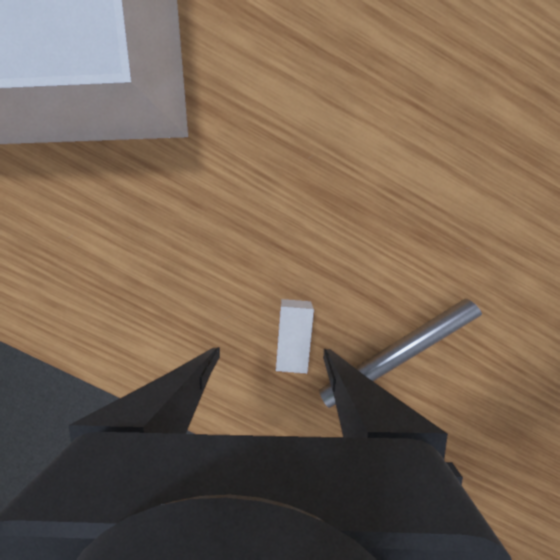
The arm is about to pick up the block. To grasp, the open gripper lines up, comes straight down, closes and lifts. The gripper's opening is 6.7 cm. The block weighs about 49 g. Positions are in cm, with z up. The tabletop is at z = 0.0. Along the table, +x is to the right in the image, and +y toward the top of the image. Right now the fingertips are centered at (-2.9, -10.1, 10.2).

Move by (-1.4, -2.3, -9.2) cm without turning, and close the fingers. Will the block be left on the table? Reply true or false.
true

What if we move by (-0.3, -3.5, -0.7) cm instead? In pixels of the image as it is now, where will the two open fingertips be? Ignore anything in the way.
(220, 394) and (316, 395)

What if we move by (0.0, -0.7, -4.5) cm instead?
(234, 334) and (315, 335)

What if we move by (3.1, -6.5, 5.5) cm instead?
(259, 530) and (399, 535)

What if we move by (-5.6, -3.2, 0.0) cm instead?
(139, 394) and (237, 395)

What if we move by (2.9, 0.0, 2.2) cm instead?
(261, 370) and (381, 372)

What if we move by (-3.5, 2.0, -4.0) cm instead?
(188, 304) and (272, 305)
